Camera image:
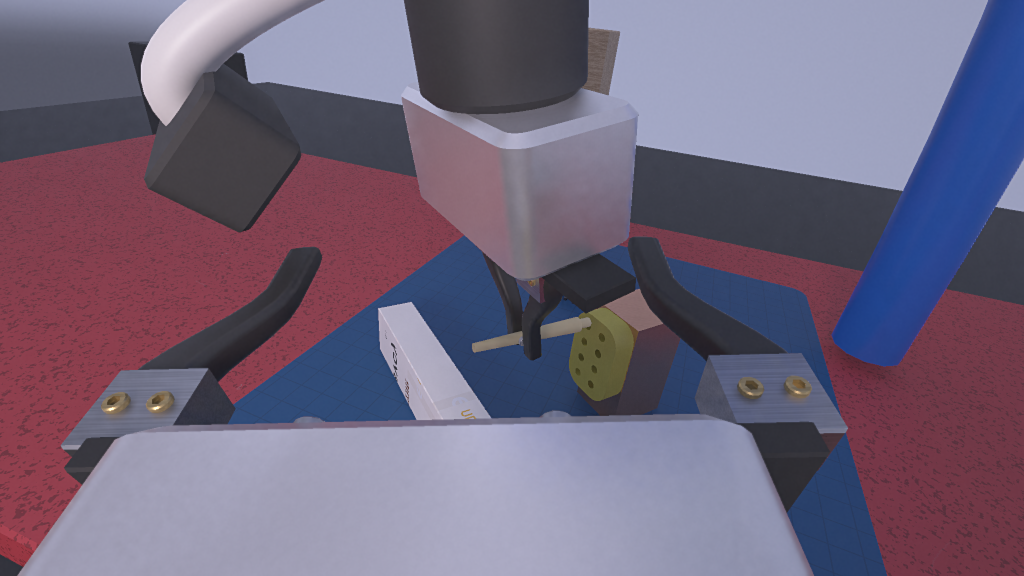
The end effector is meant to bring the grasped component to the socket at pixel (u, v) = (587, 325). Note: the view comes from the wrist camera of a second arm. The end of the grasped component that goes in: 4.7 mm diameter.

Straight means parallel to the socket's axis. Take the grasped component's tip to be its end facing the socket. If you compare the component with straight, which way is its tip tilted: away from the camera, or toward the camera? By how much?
Toward the camera, 3 degrees
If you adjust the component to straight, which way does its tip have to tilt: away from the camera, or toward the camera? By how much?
Away from the camera, 3 degrees
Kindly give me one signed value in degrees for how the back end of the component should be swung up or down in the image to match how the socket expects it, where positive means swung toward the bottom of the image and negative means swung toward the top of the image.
+2°
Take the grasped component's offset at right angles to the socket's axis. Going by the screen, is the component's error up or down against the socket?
The error is up on the screen.
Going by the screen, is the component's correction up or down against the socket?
The correction is down on the screen.
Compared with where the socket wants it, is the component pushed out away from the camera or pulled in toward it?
Pulled in
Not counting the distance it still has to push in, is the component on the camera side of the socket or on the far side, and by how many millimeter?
On the camera side, 24.2 mm.
